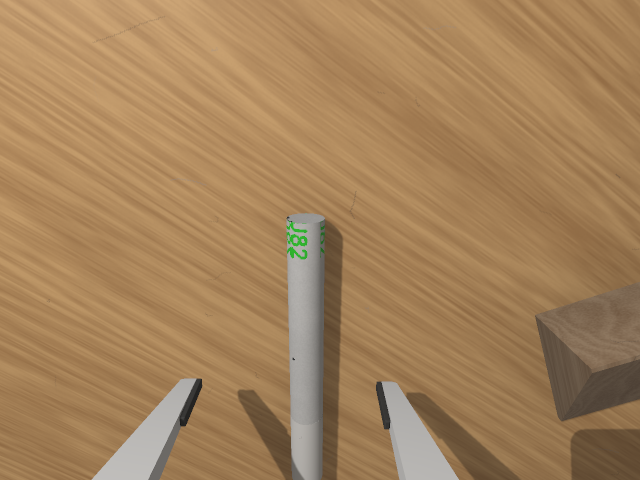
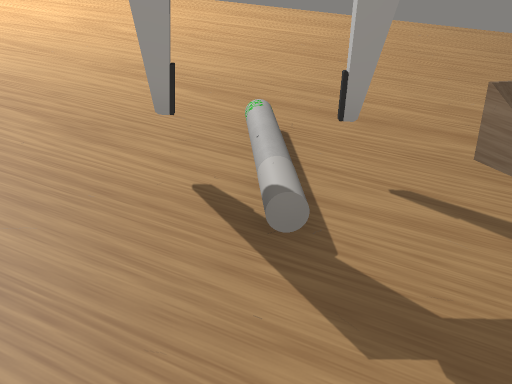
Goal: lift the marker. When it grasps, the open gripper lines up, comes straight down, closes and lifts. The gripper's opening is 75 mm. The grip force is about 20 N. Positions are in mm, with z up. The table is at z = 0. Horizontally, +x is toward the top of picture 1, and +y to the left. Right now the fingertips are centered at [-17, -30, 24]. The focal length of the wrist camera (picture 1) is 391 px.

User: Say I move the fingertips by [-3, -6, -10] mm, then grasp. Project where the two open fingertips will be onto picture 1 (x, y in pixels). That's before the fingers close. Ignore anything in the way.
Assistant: [222, 372] and [386, 374]

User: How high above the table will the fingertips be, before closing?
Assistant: 14 mm

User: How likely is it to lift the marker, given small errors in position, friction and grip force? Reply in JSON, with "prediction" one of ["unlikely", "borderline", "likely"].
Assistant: {"prediction": "unlikely"}
